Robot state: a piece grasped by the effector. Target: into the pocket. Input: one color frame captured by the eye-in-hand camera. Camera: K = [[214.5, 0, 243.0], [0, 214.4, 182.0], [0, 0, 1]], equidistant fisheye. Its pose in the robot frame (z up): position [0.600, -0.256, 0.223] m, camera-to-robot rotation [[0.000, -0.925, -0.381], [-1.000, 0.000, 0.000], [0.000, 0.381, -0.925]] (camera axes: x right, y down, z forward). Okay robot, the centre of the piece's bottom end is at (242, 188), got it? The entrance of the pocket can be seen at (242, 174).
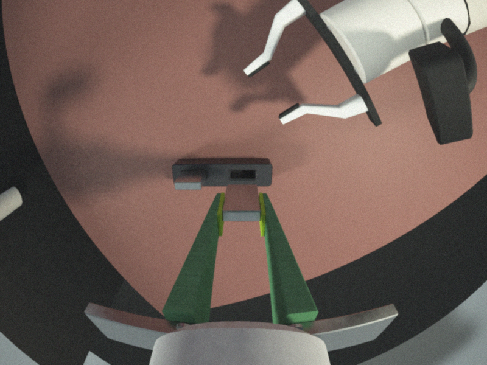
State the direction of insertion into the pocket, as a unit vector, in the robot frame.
[0.00, 0.00, -1.00]
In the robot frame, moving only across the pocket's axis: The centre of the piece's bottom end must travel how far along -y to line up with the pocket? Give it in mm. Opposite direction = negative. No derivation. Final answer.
0.5
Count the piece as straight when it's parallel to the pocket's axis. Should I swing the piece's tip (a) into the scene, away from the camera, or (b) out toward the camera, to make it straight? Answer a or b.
b
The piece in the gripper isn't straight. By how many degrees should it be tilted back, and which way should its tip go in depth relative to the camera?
2.2°, tip toward the camera
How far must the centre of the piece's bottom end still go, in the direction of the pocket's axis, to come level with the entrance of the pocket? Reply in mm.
Hard to tell from this far: about 27 to 50 mm. A closer look would settle it.
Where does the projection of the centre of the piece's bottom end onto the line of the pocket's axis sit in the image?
(242, 189)
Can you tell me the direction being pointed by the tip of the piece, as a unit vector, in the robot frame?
[-0.04, 0.00, -1.00]
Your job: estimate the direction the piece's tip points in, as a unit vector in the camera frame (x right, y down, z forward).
[0.00, -0.35, 0.94]
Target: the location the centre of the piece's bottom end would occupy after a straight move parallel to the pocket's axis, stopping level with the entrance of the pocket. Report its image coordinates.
(242, 174)
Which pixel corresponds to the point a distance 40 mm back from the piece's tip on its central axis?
(241, 210)
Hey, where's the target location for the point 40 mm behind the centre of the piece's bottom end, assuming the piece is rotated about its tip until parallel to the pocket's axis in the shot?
(241, 212)
